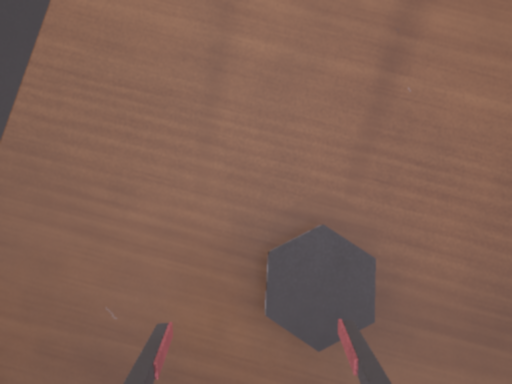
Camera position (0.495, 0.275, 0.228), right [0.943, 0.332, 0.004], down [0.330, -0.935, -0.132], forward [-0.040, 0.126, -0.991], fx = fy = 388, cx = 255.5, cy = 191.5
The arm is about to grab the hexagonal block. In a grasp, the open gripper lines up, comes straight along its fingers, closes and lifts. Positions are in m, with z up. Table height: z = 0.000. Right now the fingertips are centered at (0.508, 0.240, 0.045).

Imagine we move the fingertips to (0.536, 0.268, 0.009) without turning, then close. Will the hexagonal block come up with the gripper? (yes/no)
yes

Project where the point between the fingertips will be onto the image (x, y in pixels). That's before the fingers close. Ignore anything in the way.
(318, 279)

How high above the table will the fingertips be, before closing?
0.009 m

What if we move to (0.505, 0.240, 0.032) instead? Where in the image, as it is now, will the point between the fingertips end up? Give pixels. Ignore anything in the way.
(248, 318)

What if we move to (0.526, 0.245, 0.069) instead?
(302, 341)
